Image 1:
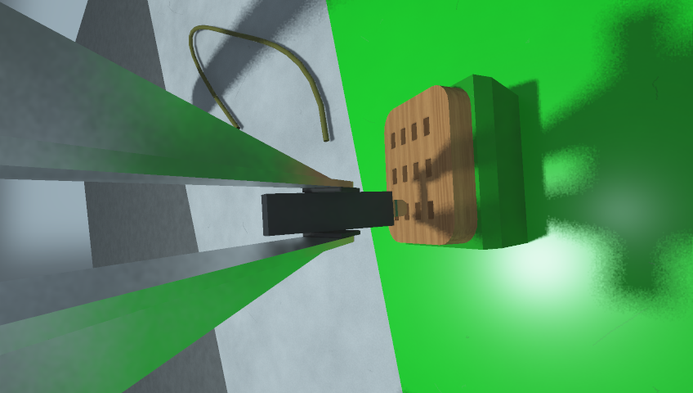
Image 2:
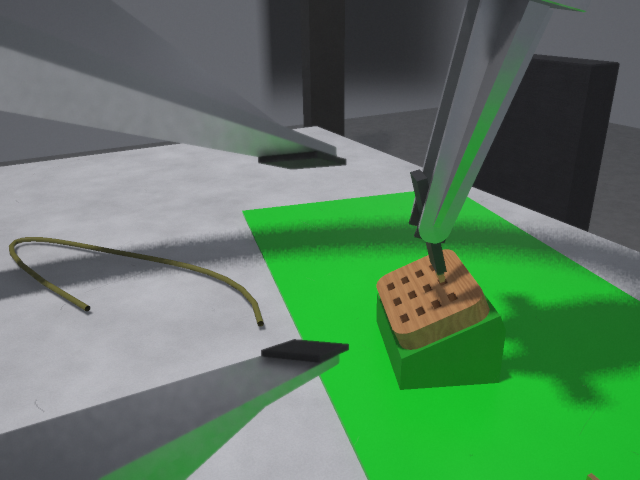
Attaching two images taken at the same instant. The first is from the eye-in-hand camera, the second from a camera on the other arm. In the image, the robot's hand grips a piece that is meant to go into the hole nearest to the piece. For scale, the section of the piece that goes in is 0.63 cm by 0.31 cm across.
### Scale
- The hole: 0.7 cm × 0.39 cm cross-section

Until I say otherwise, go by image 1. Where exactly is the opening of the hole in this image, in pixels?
x=430, y=209

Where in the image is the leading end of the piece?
x=405, y=207

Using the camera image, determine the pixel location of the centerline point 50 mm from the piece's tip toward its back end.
x=284, y=214

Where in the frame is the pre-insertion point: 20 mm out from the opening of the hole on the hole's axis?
x=385, y=211

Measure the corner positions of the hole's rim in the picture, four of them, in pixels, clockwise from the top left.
x=426, y=201, x=432, y=200, x=433, y=218, x=427, y=219

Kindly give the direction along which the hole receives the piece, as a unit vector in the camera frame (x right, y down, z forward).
[0.92, -0.01, 0.39]

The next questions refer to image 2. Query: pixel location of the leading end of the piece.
x=441, y=280

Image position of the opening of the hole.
x=452, y=296

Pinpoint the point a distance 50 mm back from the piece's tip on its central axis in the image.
x=421, y=187

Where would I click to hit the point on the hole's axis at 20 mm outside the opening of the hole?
x=438, y=264

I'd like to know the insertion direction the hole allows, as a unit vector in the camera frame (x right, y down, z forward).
[0.42, 0.82, 0.39]

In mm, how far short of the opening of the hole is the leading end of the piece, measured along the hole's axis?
10.4 mm

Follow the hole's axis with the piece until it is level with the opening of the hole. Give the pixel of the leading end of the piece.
x=448, y=296

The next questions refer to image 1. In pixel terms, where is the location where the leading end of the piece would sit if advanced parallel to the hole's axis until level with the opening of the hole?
x=427, y=207

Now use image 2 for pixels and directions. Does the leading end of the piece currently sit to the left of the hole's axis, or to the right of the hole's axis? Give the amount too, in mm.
Left, 1.7 mm

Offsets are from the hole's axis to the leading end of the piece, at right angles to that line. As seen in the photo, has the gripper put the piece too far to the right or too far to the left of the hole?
It has put it too far to the left.

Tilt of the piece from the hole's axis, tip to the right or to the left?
Left

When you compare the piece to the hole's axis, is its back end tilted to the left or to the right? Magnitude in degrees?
Right, 9.0°

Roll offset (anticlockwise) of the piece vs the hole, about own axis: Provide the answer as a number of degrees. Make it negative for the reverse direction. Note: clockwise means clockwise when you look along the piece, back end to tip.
-0.2

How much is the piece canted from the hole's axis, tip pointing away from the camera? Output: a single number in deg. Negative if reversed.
1.0

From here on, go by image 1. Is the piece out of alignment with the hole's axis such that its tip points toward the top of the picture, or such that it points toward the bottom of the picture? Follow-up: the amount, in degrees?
Up, 1.4°
